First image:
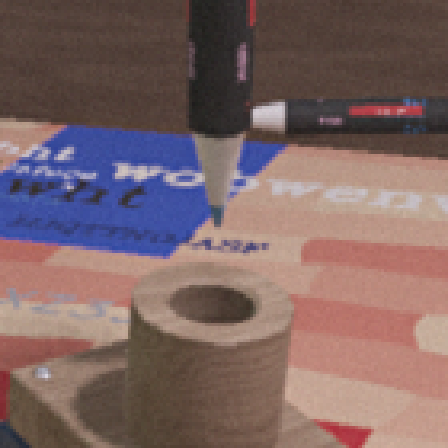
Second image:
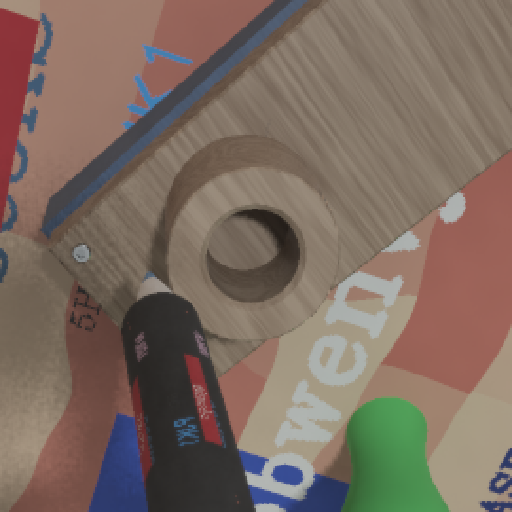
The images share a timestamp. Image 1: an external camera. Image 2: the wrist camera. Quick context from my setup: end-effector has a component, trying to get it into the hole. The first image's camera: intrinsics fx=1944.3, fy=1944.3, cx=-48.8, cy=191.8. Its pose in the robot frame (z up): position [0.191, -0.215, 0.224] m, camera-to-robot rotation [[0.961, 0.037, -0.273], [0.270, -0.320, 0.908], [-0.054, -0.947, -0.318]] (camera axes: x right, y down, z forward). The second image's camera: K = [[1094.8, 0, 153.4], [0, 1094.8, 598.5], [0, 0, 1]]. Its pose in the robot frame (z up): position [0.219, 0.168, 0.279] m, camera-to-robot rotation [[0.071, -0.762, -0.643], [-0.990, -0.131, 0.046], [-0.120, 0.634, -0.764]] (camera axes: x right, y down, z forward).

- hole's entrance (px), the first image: [212, 300]
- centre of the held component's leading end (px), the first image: [217, 226]
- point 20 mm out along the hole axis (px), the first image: [220, 216]
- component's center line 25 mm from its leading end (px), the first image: [219, 126]
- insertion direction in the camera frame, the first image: [-0.02, 0.90, 0.44]
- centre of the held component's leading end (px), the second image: [149, 275]
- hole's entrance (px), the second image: [253, 258]
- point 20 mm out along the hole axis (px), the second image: [261, 291]
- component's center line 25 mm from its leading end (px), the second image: [160, 328]
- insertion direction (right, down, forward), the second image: [0.00, -0.56, 0.83]
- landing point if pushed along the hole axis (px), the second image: [149, 263]
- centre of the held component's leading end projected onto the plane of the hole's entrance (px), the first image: [214, 255]
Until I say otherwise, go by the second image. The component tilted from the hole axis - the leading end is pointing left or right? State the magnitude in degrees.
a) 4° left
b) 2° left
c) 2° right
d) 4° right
a
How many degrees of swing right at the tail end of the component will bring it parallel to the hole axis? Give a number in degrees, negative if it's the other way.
-4
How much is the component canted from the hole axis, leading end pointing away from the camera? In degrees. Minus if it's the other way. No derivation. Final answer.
-4
